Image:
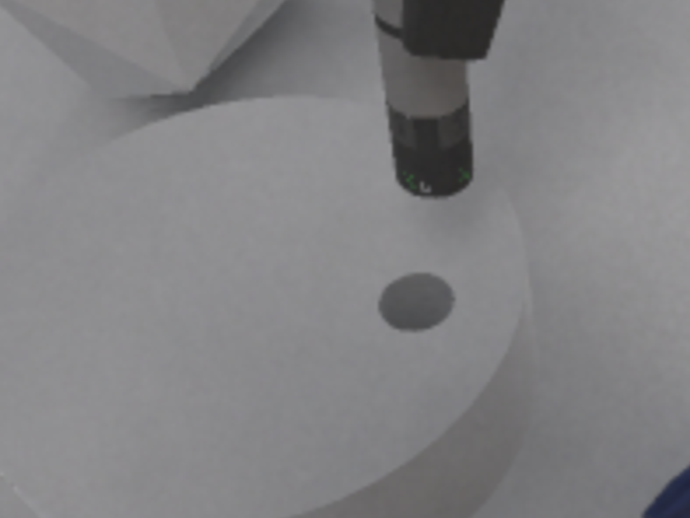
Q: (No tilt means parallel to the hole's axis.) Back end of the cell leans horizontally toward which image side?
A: Right
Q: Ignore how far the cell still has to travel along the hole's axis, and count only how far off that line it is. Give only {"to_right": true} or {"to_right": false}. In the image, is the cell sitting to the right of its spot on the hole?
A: {"to_right": true}
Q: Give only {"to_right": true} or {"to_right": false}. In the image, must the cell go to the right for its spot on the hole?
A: {"to_right": false}
